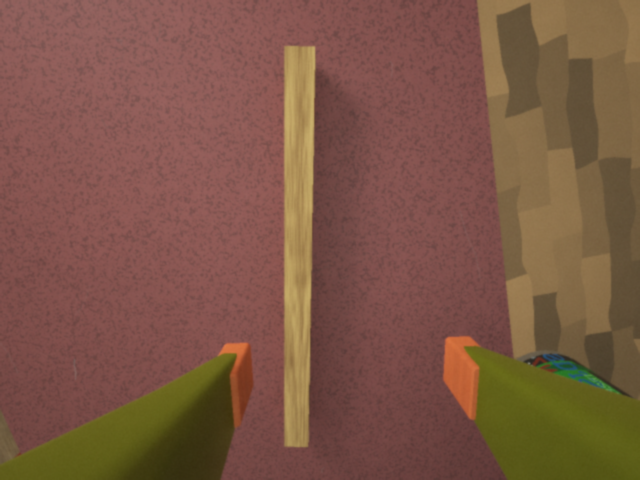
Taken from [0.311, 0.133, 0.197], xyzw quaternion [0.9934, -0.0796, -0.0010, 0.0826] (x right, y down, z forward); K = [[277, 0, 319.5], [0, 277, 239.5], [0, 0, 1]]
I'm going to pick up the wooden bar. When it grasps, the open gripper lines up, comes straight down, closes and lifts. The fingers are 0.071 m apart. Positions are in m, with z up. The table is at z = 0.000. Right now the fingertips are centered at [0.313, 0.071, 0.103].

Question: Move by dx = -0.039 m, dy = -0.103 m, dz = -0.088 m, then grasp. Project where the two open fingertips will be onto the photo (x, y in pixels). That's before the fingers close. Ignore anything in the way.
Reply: [255, 425] and [351, 422]

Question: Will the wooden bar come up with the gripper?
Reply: Yes.
